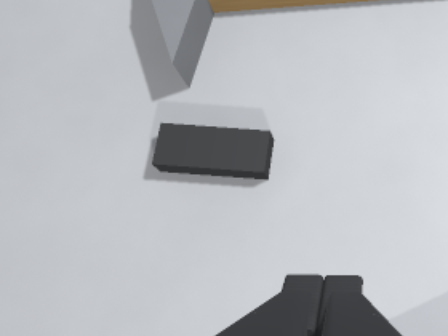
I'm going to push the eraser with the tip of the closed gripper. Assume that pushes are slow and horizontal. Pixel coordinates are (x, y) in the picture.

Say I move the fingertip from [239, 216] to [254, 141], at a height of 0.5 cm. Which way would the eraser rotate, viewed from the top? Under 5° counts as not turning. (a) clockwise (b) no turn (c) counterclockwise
c
